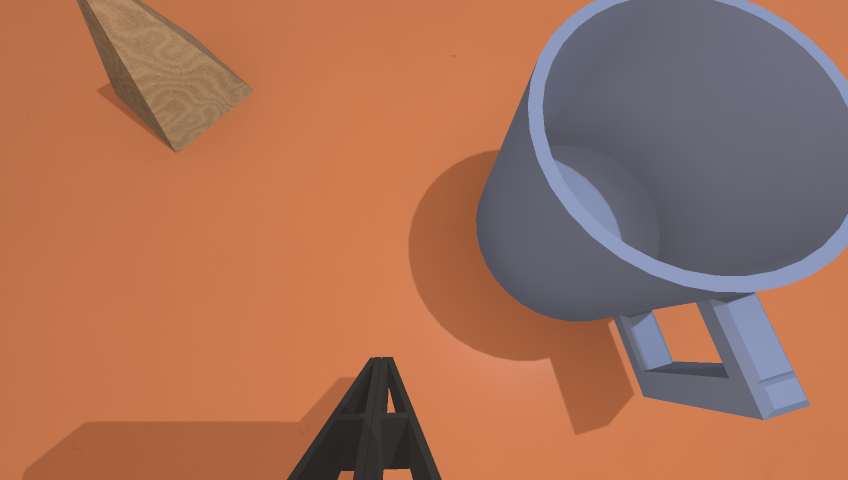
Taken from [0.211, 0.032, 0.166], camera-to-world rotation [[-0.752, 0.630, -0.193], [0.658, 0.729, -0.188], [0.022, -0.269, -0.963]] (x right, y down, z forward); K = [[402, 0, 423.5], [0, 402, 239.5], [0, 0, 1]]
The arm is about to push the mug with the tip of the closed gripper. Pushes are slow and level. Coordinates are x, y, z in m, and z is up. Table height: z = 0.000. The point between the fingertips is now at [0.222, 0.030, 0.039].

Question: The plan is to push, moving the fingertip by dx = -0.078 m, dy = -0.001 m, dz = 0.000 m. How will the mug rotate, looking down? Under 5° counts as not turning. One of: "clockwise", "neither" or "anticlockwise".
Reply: clockwise

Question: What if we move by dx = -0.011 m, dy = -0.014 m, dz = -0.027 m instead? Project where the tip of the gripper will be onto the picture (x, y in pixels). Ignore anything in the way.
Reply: [387, 318]

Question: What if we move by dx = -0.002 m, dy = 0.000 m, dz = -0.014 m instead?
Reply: [390, 363]

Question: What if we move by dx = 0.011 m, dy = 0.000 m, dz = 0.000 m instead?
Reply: [353, 396]
